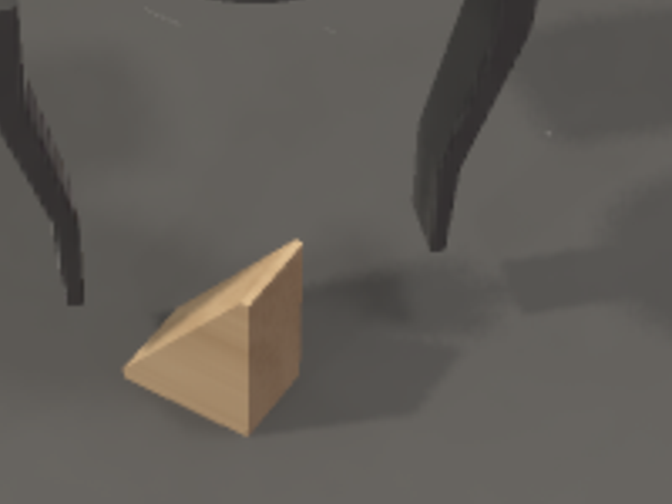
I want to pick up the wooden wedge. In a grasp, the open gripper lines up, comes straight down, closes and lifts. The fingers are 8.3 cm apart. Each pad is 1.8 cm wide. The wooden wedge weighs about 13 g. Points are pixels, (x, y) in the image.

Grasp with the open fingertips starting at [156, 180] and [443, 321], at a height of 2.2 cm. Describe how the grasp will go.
The fingers miss it, and close on air.
